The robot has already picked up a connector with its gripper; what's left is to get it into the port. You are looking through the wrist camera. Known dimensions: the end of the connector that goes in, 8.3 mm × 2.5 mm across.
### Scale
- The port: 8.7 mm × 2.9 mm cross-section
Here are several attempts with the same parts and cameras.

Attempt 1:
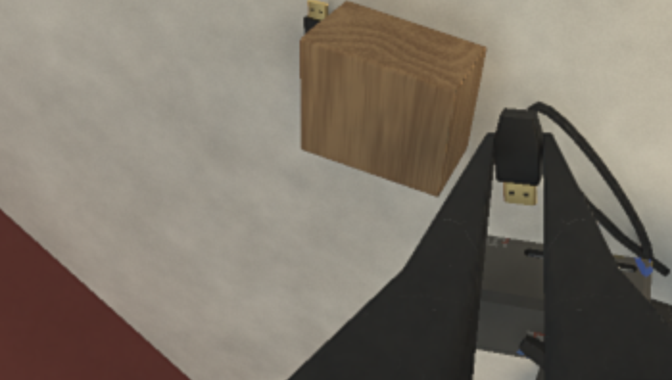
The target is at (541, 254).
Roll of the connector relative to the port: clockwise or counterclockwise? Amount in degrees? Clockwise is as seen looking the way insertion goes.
1° clockwise

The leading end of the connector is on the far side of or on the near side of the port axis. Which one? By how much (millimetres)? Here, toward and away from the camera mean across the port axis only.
4.9 mm to the far side

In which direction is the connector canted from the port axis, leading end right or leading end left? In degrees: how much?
2° right
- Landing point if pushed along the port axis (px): (519, 240)

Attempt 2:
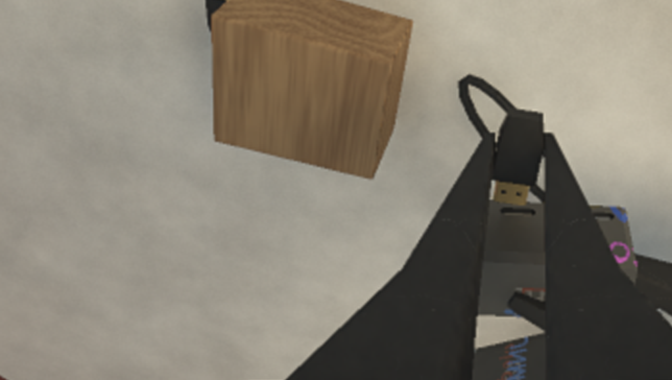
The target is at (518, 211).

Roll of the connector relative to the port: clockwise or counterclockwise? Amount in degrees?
0°

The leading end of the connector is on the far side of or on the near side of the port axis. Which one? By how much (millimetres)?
1.0 mm to the far side

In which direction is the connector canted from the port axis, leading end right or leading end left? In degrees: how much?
6° left
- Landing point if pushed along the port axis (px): (509, 208)

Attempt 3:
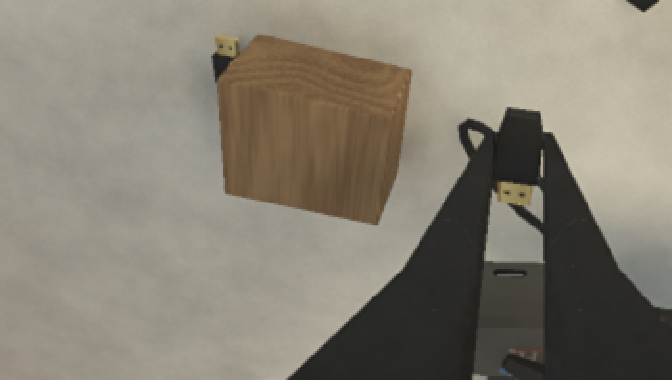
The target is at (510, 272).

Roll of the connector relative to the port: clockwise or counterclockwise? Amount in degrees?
5° clockwise

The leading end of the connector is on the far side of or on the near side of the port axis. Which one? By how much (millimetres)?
4.1 mm to the far side

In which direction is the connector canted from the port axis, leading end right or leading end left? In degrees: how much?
4° left
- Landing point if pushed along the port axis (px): (513, 262)

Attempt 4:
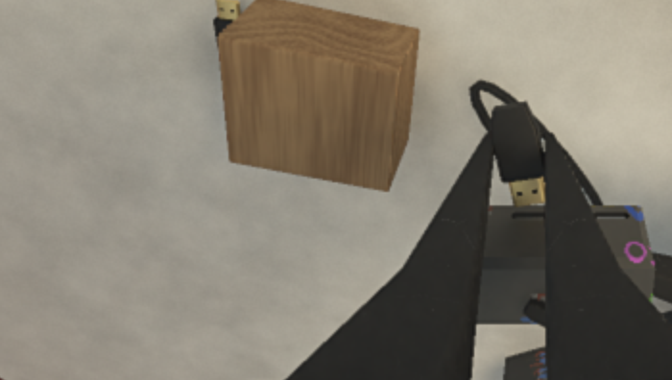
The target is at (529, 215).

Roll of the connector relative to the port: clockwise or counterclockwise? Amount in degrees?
3° clockwise

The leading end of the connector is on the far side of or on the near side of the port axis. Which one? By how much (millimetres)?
2.3 mm to the far side

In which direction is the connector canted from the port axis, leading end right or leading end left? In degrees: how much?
11° right
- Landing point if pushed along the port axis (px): (530, 209)
